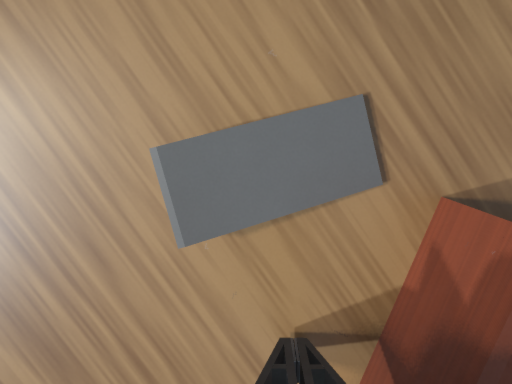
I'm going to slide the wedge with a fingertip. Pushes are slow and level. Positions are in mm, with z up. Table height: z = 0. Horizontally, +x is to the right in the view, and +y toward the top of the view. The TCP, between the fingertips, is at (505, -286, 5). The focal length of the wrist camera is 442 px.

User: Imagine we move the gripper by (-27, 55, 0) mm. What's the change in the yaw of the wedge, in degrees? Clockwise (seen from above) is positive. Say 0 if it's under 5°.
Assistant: 32
